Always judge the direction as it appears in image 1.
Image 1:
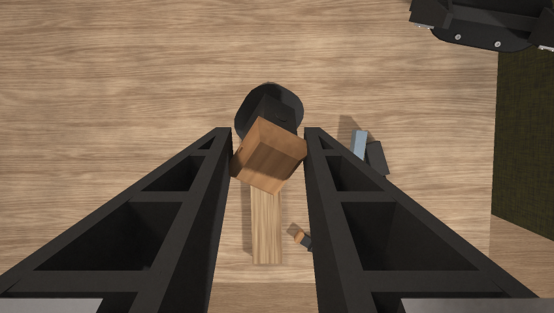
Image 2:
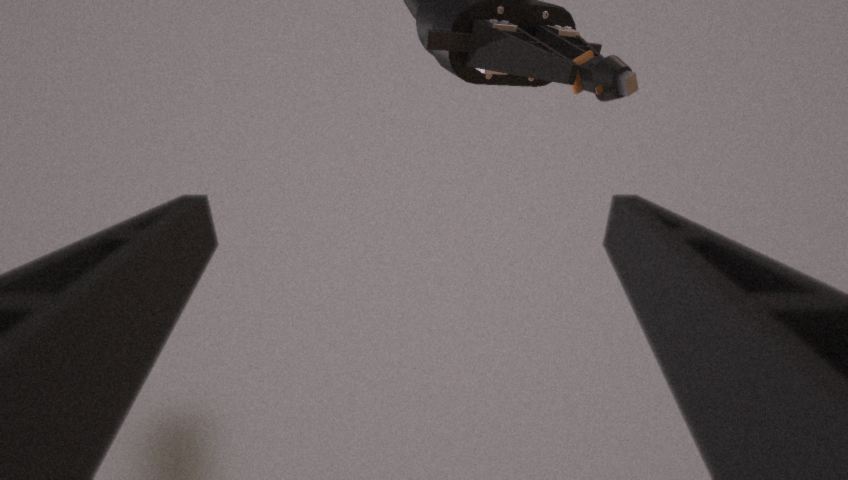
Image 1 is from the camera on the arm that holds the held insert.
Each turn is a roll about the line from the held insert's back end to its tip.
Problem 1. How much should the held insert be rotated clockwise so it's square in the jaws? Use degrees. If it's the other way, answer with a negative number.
-31
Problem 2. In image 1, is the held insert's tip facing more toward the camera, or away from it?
Away
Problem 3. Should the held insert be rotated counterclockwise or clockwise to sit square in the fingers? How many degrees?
31° counterclockwise
